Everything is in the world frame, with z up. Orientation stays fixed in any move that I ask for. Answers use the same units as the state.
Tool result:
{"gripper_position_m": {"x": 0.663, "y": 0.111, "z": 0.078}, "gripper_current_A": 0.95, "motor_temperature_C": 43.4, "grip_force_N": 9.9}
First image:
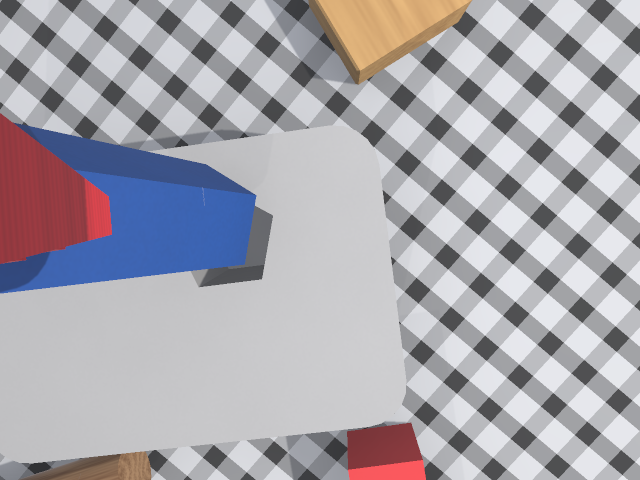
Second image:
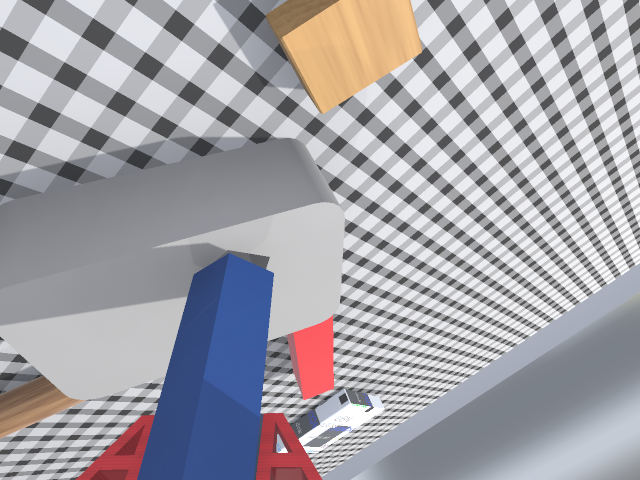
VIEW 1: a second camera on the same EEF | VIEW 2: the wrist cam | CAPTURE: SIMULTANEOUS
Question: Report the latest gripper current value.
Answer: 0.95 A
